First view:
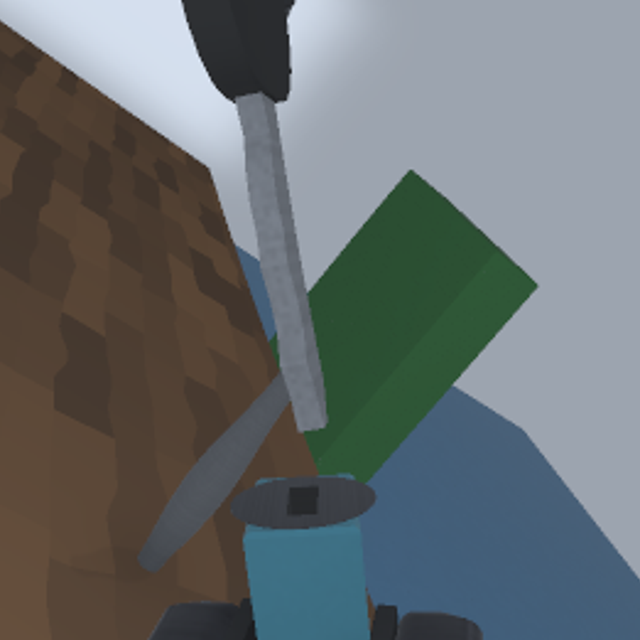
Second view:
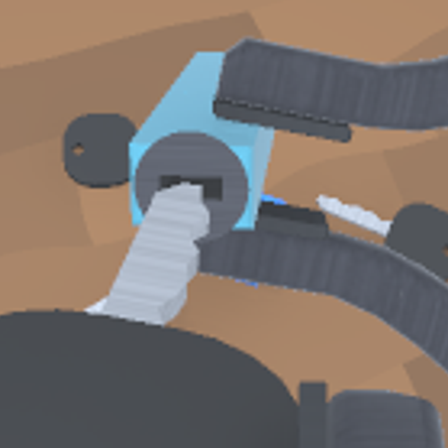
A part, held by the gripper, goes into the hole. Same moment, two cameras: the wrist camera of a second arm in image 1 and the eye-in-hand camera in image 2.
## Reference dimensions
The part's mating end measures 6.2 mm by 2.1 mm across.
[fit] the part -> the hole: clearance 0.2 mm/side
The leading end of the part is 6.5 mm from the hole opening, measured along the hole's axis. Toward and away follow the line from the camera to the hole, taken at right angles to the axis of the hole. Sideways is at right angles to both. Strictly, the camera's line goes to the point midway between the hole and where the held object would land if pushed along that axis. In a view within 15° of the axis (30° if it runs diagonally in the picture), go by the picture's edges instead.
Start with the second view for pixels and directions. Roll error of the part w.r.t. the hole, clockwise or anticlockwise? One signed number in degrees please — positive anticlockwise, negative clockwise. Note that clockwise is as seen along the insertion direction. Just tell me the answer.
-8
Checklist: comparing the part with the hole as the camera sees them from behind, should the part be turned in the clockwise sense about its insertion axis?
No
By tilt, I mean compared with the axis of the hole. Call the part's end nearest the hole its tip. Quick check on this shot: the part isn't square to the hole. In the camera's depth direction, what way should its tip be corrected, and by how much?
Away from the camera, 8°
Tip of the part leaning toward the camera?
Yes
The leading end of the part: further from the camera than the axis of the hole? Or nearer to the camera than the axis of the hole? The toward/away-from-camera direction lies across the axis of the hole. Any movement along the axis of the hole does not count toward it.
nearer
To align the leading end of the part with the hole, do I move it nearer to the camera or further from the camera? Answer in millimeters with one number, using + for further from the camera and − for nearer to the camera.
2
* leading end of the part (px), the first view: [313, 427]
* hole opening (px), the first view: [303, 500]
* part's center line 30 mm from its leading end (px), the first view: [247, 50]
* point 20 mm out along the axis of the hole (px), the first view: [285, 255]
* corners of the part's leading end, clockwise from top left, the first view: [302, 426], [327, 422], [324, 428], [298, 432]
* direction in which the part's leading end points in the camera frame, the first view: [0.16, 0.98, 0.15]
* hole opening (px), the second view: [191, 187]
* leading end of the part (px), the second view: [192, 194]
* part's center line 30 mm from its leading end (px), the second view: [125, 367]
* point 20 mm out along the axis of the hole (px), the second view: [161, 255]
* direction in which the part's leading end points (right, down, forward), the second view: [0.03, -0.26, 0.96]
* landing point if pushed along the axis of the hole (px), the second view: [200, 175]
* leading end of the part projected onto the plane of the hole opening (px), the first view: [319, 503]
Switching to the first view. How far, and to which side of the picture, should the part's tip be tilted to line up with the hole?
8° to the left
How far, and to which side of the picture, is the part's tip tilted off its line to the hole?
8° to the right
